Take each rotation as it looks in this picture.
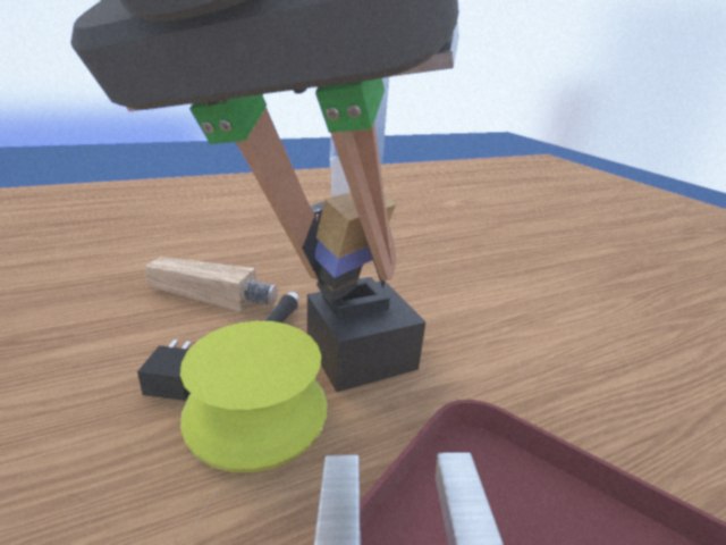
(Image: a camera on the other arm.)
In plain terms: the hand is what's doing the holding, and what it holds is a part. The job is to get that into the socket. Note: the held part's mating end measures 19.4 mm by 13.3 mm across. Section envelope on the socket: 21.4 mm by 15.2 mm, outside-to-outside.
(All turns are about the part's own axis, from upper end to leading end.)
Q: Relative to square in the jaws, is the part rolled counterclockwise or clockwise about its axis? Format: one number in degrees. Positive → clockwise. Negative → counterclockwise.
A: 32.2
